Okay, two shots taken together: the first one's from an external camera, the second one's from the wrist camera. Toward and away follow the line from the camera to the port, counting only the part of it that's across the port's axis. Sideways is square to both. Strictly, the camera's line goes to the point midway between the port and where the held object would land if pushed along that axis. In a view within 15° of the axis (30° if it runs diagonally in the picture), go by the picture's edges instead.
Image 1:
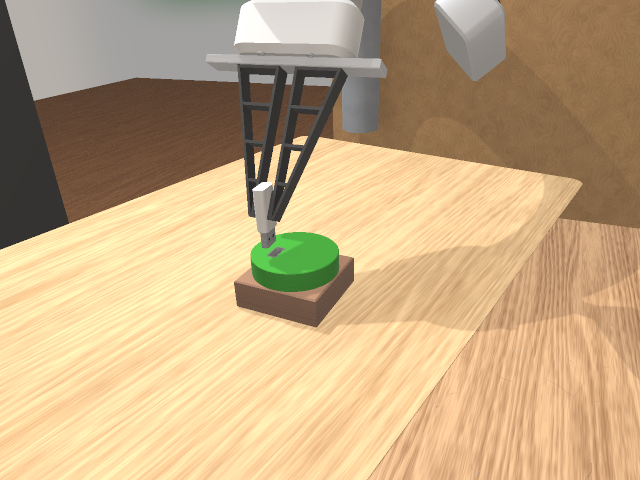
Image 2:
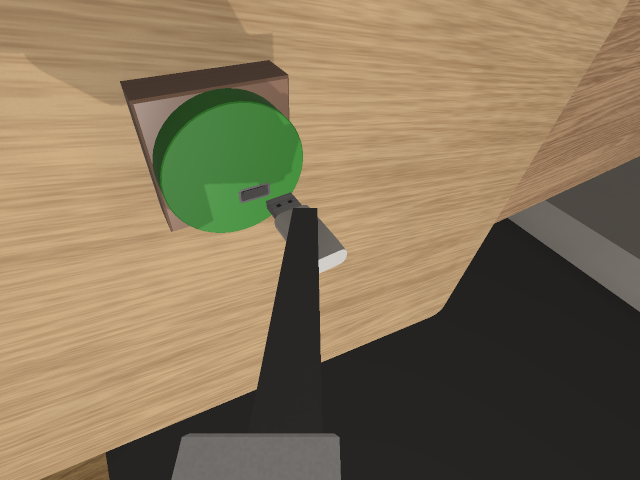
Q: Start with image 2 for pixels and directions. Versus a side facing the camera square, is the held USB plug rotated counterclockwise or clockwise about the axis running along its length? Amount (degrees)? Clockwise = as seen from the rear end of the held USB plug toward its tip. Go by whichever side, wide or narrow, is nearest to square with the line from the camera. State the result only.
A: Clockwise, 26°
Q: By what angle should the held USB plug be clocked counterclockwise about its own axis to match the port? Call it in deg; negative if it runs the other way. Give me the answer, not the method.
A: -2
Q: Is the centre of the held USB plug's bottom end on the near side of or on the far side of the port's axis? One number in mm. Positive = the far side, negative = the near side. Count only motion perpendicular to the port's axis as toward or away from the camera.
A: 3
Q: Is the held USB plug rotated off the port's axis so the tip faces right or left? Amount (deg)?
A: Left, 1°
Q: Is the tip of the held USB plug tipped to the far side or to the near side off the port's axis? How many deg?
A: Near side, 1°
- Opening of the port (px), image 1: (276, 252)
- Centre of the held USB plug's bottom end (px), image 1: (269, 244)
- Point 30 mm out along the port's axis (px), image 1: (272, 211)
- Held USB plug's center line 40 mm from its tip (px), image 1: (262, 188)
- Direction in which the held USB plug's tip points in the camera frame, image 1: [0.05, 0.89, 0.46]
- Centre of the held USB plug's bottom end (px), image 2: (278, 200)
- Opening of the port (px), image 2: (254, 192)
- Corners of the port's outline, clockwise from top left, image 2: (240, 191), (267, 184), (268, 193), (241, 201)
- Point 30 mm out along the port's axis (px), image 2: (284, 233)
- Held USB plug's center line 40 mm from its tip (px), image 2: (327, 260)
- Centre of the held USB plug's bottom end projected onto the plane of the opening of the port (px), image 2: (269, 188)
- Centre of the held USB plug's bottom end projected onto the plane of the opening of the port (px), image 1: (270, 256)
